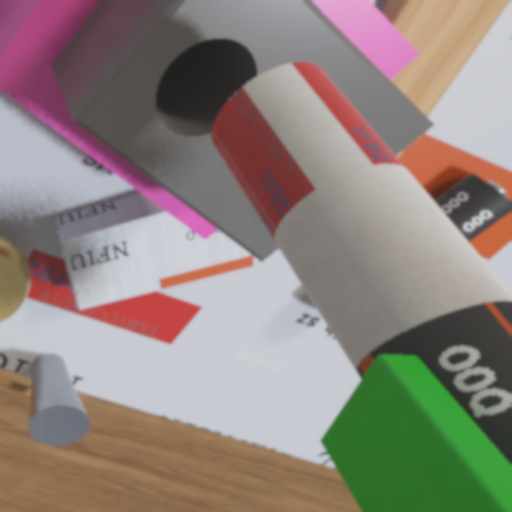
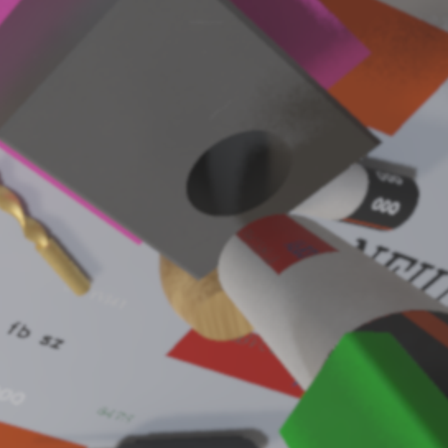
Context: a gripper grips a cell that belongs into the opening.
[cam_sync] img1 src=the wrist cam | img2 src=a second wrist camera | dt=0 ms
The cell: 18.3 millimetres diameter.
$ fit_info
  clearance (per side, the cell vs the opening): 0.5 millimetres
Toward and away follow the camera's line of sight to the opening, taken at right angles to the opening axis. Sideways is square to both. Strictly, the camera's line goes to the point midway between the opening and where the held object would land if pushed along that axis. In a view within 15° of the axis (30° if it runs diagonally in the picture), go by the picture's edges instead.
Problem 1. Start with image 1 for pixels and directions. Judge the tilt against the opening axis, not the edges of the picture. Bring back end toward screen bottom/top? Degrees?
Toward screen top, 17.4°

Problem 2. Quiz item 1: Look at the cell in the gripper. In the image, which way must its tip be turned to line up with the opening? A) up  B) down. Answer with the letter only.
B

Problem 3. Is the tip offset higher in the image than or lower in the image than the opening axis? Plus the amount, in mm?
higher, 4 mm

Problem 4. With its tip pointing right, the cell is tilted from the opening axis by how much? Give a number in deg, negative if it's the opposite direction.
-12.1

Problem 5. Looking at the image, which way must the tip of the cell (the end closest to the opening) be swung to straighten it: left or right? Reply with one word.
right
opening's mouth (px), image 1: (205, 89)
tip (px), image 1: (266, 110)
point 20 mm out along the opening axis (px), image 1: (241, 127)
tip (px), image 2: (275, 263)
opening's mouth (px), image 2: (238, 175)
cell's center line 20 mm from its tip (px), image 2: (319, 302)
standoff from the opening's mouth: 24 mm
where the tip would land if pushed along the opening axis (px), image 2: (222, 194)
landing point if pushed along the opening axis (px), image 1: (219, 66)
